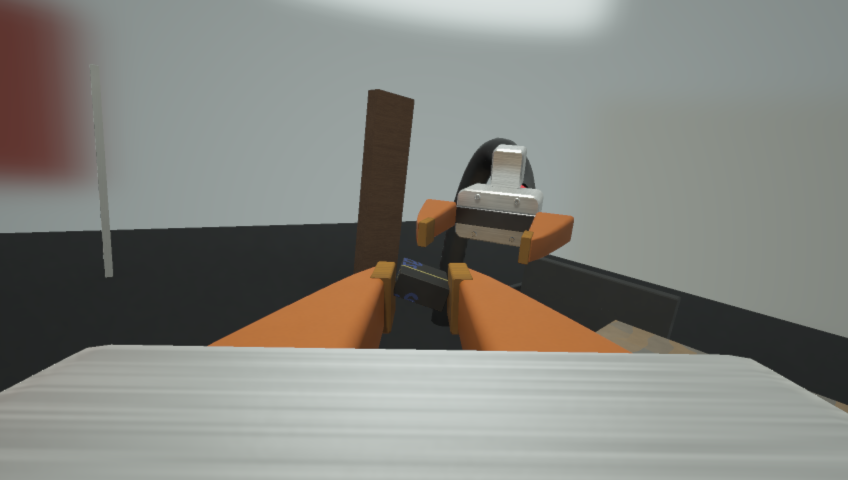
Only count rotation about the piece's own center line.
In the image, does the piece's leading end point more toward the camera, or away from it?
Away
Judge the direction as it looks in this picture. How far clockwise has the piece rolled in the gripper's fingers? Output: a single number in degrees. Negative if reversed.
19
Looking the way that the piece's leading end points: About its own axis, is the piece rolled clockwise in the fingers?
Yes
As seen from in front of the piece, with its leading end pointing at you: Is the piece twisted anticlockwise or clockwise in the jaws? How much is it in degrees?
19° anticlockwise
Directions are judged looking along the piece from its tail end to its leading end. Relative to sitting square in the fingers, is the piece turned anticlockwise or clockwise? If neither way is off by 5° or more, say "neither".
Clockwise
